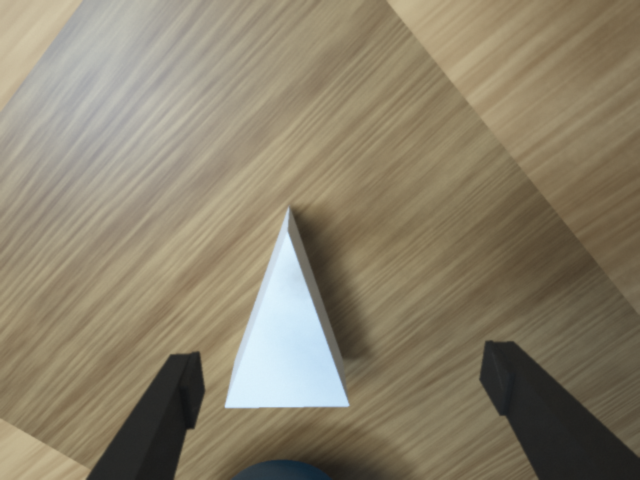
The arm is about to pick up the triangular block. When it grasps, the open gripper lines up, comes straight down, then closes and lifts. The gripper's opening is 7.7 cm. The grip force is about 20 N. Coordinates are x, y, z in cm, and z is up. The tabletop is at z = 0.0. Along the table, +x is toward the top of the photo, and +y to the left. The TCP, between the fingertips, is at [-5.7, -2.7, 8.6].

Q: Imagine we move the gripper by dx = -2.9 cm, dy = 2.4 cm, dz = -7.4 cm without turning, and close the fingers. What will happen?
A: It's held firmly, and lifts cleanly.
